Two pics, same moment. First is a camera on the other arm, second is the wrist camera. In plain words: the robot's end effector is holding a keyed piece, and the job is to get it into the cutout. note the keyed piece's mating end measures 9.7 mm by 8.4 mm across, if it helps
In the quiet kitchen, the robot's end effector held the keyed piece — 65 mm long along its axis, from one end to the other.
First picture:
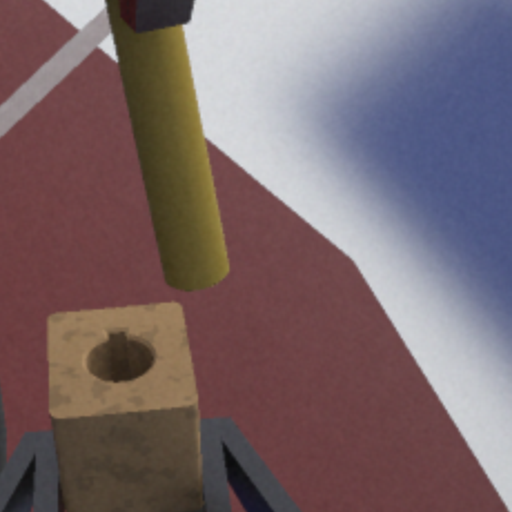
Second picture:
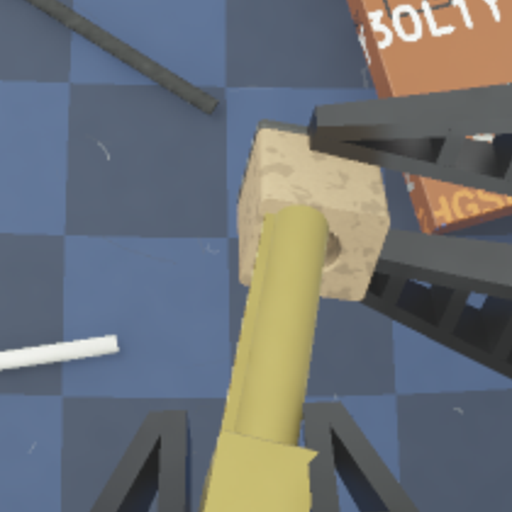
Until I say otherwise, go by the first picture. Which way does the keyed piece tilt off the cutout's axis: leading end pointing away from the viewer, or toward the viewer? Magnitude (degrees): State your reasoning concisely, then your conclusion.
Leading end at (197, 275)
30 mm back along its center line: (153, 57)
If it were straight, that would be at (186, 66)
The difference has a component of 15.5 px away from the viewer
At about 3.9 px/mm, that's 15.5 / 3.9 = 4.0 mm
Its rear end leans asin(4.0 / 30) = 8° that way, so its leading end points toward the viewer
Answer: toward, 8 degrees
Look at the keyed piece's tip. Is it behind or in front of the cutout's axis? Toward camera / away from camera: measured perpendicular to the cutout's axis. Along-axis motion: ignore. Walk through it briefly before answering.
The first picture: leading end at (197, 275), cutout at (119, 357)
The second picture: leading end at (300, 224), cutout at (313, 251)
Let g be the gap along the axis, d the offset away from the first picture's camera, and s the offset to the right in the first picture
s ≈ 10.6 mm
In the first picture it looks 9.4 mm out along the axis: 0.75 g + 0.66 d - 0.03 s = 9.4
In the second picture it looks -1.5 mm across the axis (right is positive): -0.93 d + 0.36 s = -1.5
Solving: g = 7.9 mm, d = 5.7 mm
Answer: behind
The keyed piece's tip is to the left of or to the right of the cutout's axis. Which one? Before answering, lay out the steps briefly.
Leading end at (197, 275), cutout at (119, 357)
Gap along the axis ≈ 8.0 mm
Pushed straight in, it lands at (199, 323)
Its miss has a component of 83.0 px to the right
Scale that way ≈ 7.81 px/mm
Offset = 83.0 / 7.81 = 10.6 mm
Answer: right
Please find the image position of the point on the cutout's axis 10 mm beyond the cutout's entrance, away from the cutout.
(113, 296)
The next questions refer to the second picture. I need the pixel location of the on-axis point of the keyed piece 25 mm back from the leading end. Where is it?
(280, 347)
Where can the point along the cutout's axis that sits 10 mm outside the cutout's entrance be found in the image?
(318, 292)
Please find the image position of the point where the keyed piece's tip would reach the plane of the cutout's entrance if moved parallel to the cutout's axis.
(298, 192)
